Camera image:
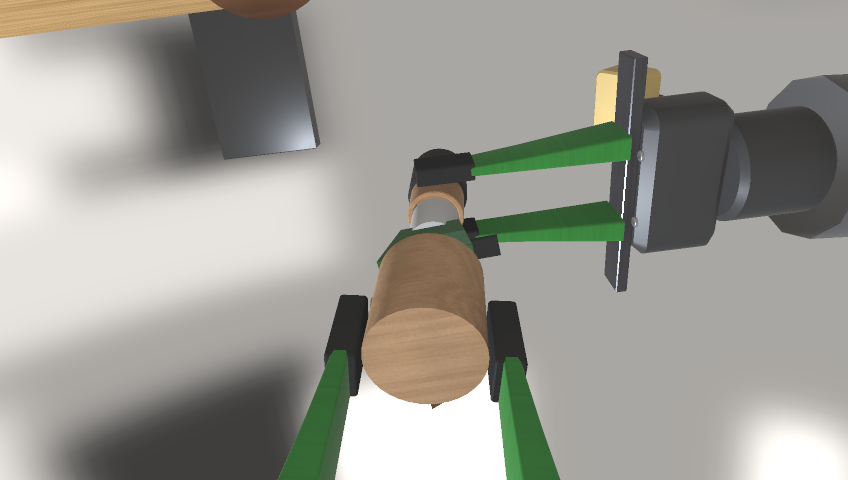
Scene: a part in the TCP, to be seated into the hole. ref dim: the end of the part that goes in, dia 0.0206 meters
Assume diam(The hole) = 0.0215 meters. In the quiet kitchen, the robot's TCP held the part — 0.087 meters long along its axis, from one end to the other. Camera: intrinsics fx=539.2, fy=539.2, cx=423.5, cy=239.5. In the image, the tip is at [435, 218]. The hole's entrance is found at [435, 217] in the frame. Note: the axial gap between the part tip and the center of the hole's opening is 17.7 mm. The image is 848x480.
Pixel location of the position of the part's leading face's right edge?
[458, 220]
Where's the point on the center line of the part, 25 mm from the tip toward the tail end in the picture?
[433, 248]
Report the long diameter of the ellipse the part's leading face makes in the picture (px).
45
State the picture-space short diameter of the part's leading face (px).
40
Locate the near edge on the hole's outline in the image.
[437, 196]
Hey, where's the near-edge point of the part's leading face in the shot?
[437, 198]
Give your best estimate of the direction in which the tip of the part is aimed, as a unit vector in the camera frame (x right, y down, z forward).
[0.05, -0.51, 0.86]
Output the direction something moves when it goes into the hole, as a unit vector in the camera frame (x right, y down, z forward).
[0.06, -0.51, 0.86]
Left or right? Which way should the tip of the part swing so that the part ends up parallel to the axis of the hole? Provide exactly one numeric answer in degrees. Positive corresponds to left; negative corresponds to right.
0
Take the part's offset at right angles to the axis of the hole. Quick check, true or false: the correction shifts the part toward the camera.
False
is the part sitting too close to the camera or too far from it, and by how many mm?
too close to the camera, 8.9 mm
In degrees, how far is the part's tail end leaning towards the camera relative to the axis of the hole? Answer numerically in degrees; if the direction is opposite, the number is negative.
0
